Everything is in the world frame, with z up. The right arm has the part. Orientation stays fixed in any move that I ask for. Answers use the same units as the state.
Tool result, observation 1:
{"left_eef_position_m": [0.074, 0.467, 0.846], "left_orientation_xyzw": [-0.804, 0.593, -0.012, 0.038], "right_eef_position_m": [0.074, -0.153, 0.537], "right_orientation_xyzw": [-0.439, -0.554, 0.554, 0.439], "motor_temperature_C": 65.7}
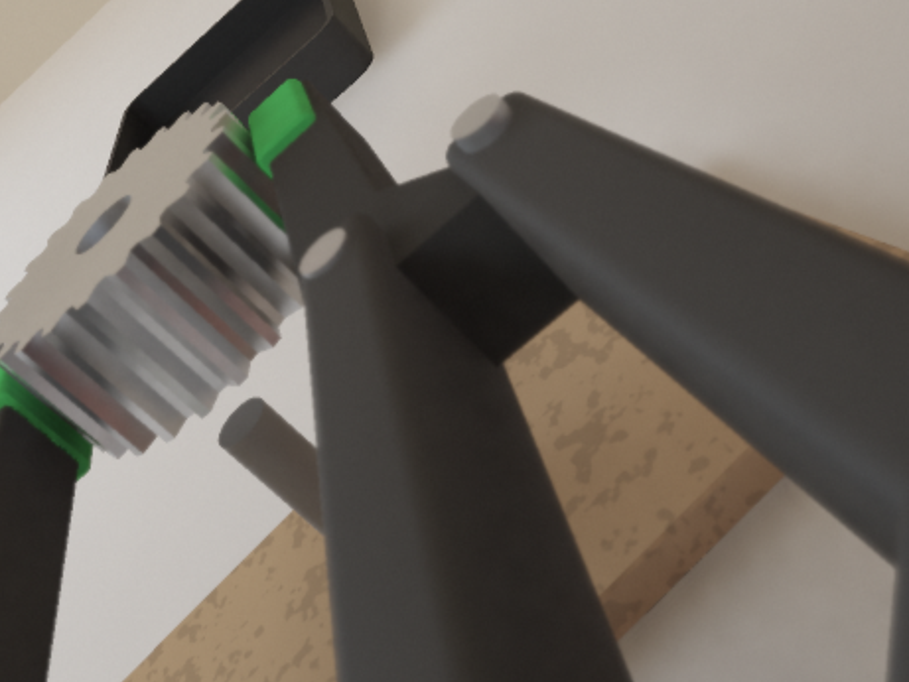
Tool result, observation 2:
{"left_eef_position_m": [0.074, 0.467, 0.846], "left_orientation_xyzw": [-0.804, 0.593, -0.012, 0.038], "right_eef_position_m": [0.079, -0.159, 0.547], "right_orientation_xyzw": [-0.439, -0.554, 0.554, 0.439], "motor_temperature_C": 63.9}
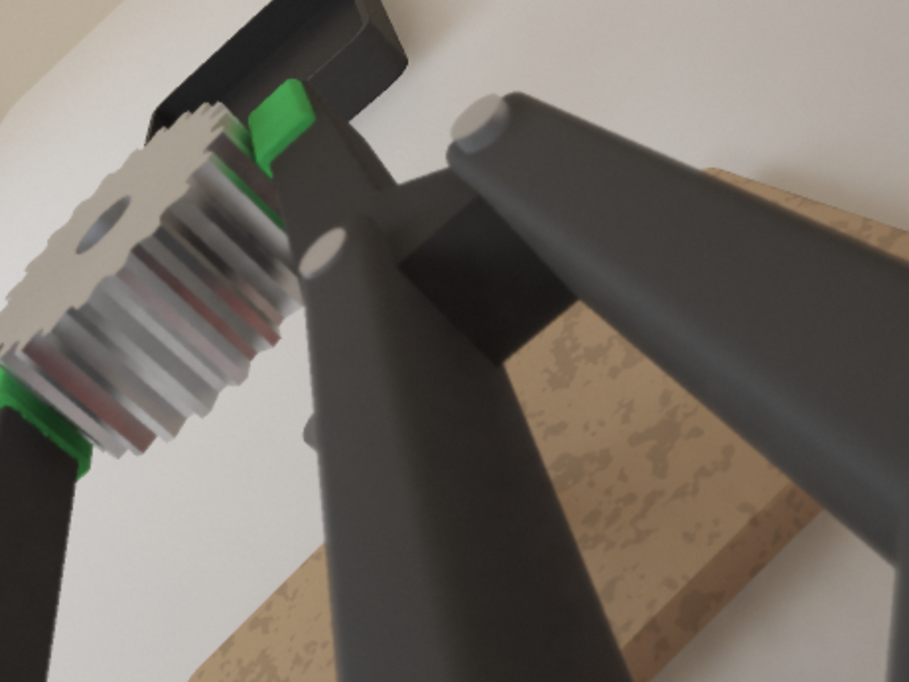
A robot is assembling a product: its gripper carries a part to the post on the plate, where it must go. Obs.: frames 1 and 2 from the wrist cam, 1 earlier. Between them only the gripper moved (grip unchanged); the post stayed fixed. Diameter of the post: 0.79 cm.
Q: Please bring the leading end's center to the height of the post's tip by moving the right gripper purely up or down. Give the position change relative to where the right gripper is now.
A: [0.000, 0.000, -0.021]

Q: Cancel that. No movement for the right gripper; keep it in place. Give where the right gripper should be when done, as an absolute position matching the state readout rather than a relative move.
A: [0.079, -0.159, 0.547]
